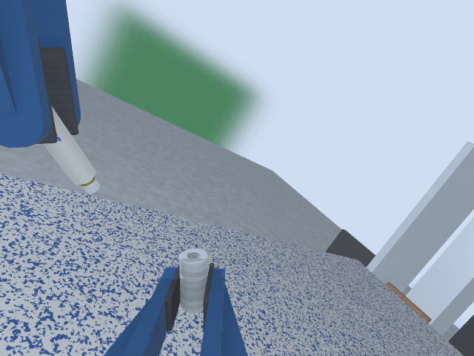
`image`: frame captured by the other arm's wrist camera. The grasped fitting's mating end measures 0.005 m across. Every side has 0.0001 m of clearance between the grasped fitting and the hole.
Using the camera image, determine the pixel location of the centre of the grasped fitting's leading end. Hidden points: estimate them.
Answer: (93, 188)
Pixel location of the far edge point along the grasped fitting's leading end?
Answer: (93, 184)
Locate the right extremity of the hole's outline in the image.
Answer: (200, 254)
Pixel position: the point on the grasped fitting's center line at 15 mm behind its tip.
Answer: (69, 155)
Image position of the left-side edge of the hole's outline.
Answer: (187, 255)
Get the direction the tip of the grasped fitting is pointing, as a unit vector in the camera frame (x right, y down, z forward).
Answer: [0.20, 0.74, 0.64]
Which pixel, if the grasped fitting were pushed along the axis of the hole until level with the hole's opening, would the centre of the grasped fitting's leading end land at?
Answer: (101, 260)
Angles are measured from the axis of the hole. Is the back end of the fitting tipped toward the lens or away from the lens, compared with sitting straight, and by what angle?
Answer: Toward the lens, 21°
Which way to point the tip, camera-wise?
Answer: Toward the camera.
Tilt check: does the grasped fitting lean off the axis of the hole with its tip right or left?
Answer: Right
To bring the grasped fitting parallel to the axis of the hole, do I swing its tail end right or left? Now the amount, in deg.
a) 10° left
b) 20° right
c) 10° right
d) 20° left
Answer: b
